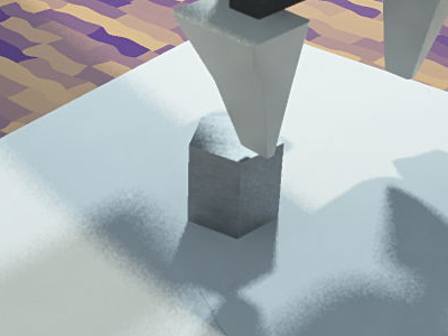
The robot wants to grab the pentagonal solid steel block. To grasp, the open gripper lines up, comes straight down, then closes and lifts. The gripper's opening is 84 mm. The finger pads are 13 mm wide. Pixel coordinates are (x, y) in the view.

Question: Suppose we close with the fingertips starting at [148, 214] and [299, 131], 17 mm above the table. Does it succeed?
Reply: Yes
